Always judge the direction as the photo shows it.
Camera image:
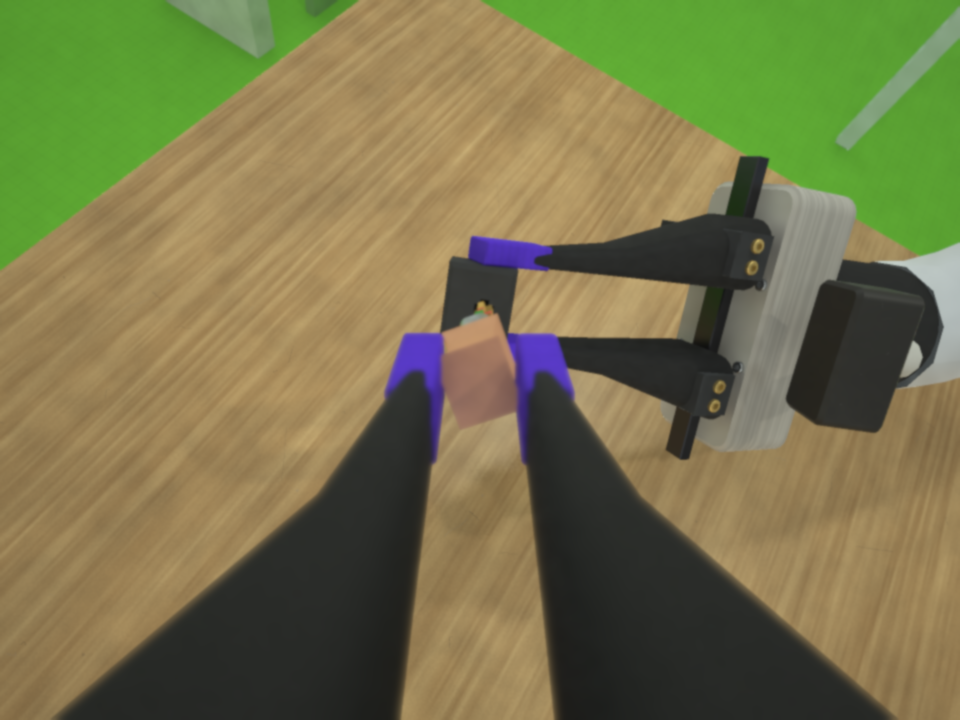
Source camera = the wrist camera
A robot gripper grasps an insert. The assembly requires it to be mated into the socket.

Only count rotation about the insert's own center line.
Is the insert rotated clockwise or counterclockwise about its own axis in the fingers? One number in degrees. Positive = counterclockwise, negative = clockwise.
20
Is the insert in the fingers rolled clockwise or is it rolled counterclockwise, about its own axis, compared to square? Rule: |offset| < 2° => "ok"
Counterclockwise
